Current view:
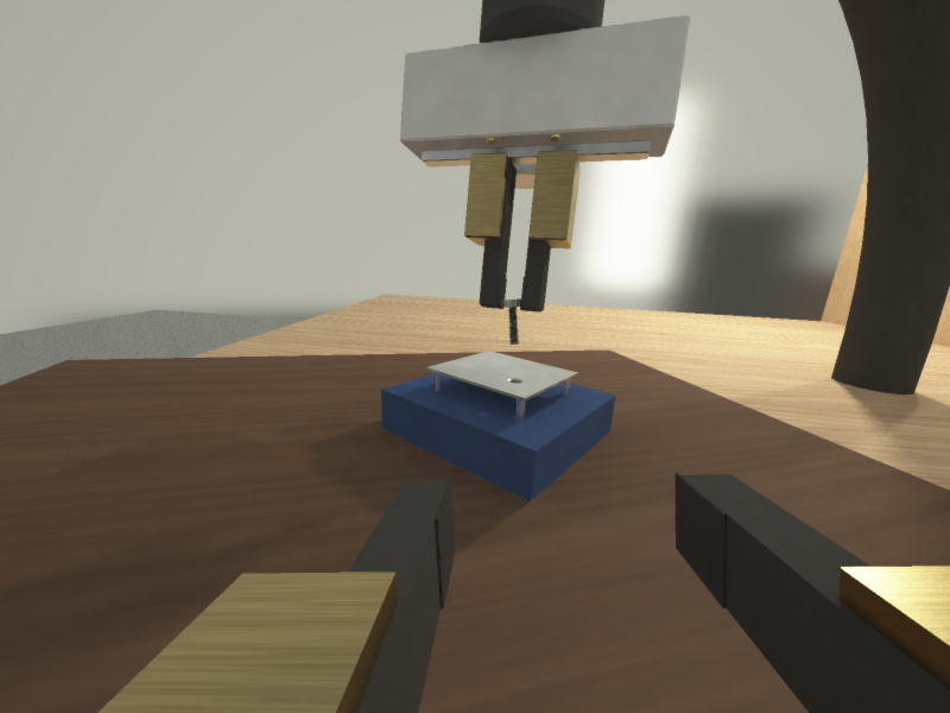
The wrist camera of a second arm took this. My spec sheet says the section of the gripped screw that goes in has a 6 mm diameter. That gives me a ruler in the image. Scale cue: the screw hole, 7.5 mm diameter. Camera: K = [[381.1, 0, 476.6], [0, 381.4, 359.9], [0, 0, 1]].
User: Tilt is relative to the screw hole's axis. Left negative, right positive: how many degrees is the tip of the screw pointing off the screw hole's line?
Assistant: 7.8°

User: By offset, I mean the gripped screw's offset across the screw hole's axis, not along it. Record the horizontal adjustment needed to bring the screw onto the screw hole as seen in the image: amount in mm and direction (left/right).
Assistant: 2.4 mm right

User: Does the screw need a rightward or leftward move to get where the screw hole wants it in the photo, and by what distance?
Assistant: Rightward, 2.4 mm
